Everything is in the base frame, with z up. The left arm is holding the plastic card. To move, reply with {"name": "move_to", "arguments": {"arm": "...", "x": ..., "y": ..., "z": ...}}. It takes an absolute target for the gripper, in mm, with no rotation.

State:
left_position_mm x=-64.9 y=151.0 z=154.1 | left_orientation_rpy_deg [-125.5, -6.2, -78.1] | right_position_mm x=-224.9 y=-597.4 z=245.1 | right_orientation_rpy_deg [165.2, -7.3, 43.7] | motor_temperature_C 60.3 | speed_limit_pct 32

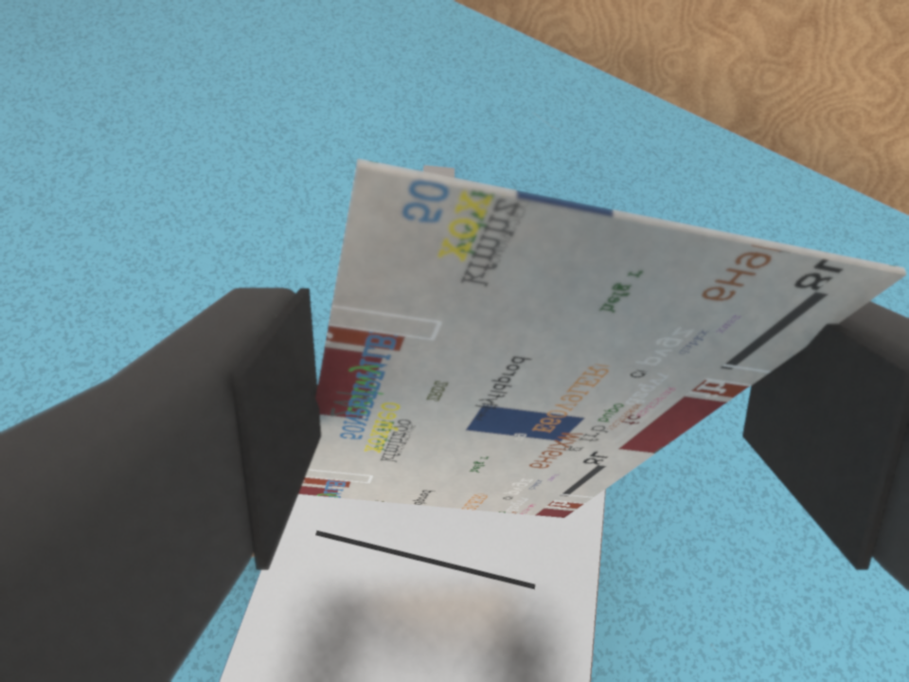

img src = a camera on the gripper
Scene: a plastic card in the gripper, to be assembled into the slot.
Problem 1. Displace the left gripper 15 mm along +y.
{"name": "move_to", "arguments": {"arm": "left", "x": -64.9, "y": 166.0, "z": 154.1}}
